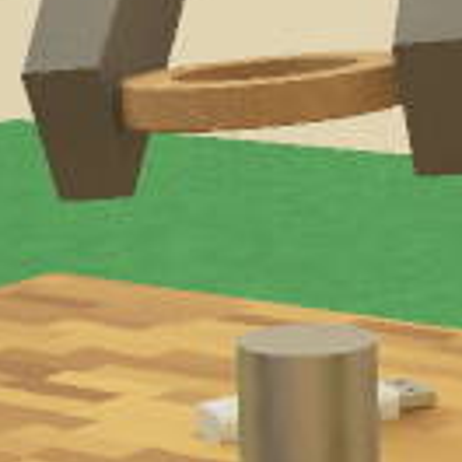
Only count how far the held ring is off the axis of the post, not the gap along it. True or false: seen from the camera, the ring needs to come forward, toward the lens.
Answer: False
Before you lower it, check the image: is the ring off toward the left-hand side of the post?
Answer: Yes
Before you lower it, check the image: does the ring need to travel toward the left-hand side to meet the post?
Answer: No
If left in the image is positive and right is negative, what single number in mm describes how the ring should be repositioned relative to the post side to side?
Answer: -3.2 mm
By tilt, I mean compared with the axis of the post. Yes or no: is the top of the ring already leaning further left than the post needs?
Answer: yes
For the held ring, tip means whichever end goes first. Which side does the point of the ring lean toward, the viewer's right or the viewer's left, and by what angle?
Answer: The viewer's right, 4°
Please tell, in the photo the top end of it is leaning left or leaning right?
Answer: left
